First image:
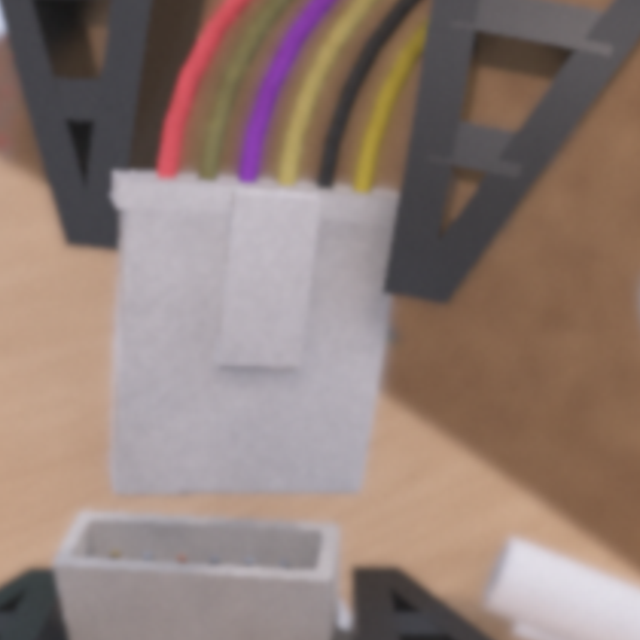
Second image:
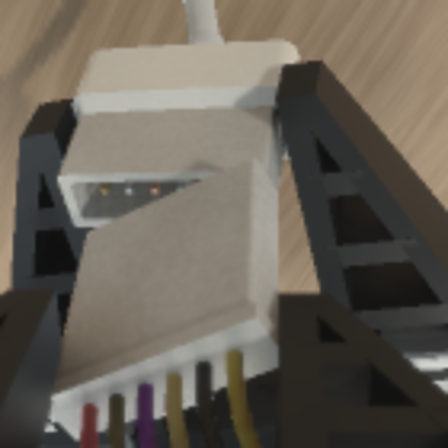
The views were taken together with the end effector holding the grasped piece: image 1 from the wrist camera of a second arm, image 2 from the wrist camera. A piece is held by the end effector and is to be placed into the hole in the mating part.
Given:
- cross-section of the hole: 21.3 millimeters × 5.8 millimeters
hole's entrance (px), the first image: [196, 543]
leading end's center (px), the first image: [235, 481]
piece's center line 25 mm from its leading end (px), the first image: [266, 183]
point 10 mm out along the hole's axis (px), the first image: [186, 440]
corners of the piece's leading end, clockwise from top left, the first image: [107, 468], [344, 467], [362, 494], [112, 497]
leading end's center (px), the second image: [180, 212]
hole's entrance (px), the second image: [164, 199]
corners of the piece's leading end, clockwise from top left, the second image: [85, 231], [255, 154], [280, 193], [113, 265]
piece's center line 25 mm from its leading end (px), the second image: [159, 383]
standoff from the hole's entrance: 4.8 mm
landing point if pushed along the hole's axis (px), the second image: [188, 182]
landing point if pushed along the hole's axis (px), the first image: [238, 527]

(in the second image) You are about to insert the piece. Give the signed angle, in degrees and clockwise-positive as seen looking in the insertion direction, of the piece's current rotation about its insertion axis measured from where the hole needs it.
-21°

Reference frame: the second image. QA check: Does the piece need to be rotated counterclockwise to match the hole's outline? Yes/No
No

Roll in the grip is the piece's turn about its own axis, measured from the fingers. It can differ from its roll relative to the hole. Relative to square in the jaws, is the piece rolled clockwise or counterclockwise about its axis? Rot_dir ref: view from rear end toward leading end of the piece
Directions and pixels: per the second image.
counterclockwise

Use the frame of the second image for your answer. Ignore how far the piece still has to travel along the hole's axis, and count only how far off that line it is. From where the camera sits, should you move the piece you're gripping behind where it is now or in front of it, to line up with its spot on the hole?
Behind

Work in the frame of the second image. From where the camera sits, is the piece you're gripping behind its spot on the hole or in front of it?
In front

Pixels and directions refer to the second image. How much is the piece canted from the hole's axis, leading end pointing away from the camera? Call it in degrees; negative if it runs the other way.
+10

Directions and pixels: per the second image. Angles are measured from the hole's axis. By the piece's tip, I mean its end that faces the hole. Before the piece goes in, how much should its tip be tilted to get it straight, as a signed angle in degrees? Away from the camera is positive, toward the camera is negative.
-10°
